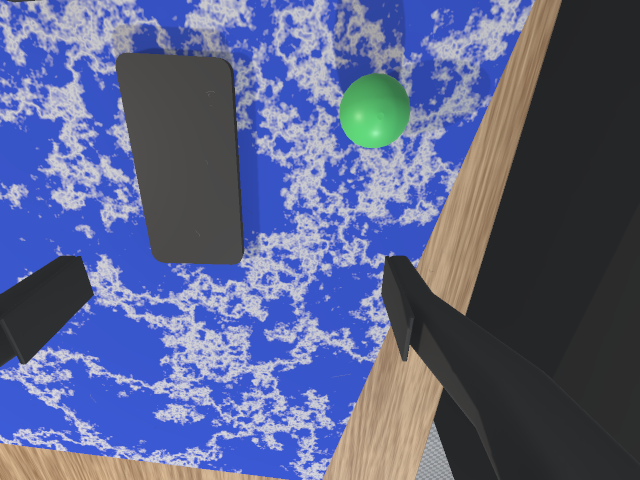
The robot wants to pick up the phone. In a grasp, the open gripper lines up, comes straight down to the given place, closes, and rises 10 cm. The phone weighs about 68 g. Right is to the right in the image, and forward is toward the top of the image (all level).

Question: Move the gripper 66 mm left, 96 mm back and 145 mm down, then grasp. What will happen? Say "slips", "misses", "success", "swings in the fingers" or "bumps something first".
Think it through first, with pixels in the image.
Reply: Open fingertips: (146, 282) and (259, 281)
Their height above the table: 6 mm
Way in: clear.
Between the pads: nothing. They close 11 mm to the side of it.
Answer: misses

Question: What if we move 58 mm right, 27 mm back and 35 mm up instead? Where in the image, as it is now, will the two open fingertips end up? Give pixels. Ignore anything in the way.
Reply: (271, 436) and (620, 431)

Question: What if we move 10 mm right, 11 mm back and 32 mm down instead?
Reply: (166, 255) and (389, 255)

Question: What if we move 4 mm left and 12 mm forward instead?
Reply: (61, 241) and (373, 241)

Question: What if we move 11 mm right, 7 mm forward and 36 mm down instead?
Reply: (164, 210) and (394, 211)

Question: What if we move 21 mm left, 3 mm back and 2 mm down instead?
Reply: (27, 282) and (316, 282)

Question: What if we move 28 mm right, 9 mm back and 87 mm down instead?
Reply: (237, 205) and (401, 205)
